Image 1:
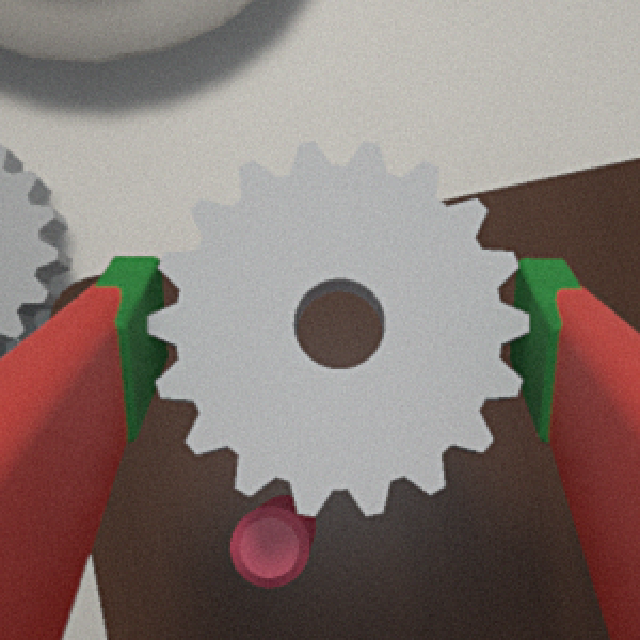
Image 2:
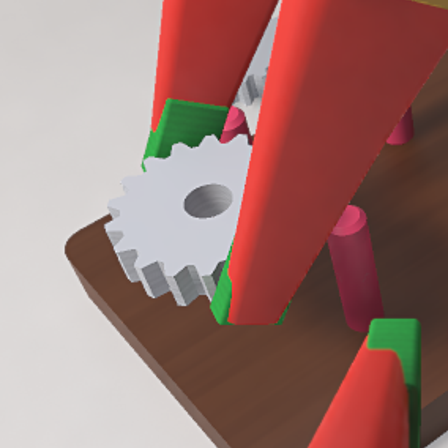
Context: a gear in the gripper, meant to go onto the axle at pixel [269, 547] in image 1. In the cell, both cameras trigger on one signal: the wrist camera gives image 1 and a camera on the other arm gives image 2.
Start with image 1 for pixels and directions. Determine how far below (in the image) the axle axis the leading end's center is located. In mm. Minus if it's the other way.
-28.4
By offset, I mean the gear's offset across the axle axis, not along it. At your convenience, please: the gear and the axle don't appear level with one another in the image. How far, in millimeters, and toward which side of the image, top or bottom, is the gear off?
Toward the top, 28.4 mm
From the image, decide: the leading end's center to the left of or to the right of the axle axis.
right
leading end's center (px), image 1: (339, 333)
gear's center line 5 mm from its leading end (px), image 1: (339, 328)
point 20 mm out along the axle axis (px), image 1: (256, 565)
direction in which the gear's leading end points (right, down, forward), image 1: [-0.02, 0.14, 0.99]
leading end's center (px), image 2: (219, 231)
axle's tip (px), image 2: (343, 215)
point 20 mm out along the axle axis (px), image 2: (330, 150)
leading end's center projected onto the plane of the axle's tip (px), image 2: (220, 235)
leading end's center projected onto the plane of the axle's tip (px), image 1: (339, 334)
